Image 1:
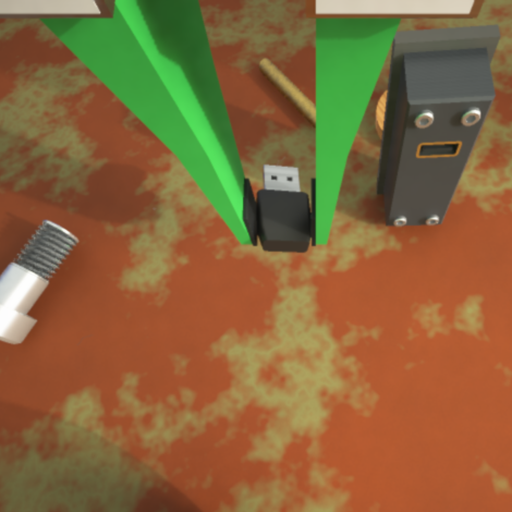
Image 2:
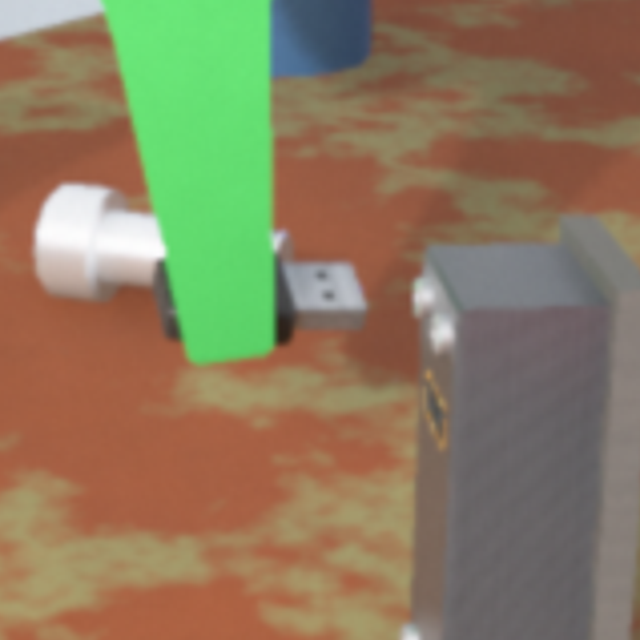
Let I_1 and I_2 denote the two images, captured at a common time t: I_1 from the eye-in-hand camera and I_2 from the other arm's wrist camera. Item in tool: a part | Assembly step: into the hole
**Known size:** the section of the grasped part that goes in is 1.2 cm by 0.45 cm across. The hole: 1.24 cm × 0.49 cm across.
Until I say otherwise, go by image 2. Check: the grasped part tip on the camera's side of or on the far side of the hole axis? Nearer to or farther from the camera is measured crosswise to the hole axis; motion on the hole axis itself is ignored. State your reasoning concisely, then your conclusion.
Image 2: tip at (357,296), hole at (435,409)
Image 1: tip at (280,170), hole at (438,149)
Let g be the gap along the axis, d the offset away from image 2's camera, and s the offset downward in image 2
s ≈ -16.8 mm
In image 2 it looks 11.7 mm out along the axis: 0.98 g + 0.18 d + 0.01 s = 11.7
In image 1 it looks -52.5 mm across the axis (right is positive): -1.0 d + 0.08 s = -52.5
Solving: g = 2.7 mm, d = 51.2 mm
Answer: Far side
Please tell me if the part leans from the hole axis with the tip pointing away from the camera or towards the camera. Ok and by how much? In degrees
7 degrees away
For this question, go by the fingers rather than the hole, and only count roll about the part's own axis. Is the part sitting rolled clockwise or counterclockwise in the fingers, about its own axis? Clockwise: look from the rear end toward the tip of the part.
Clockwise
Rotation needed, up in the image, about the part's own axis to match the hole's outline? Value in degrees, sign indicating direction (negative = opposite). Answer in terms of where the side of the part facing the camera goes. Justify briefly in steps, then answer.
Across its tip, its midline runs from (355,308) to (359,285)
Matched to the hole, that would run from (356,310) to (358,283)
So it's rolled about 16° down in the image
Answer: 16
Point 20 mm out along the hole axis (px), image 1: (444,200)
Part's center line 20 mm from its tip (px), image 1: (283,216)
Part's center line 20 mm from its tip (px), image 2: (235,297)
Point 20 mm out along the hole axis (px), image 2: (287,415)
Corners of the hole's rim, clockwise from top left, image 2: (427,375), (444,411), (442,445), (426,408)
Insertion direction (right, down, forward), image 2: [0.99, -0.02, 0.17]
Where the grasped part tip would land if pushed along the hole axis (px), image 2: (373,296)
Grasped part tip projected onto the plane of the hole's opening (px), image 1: (280,164)
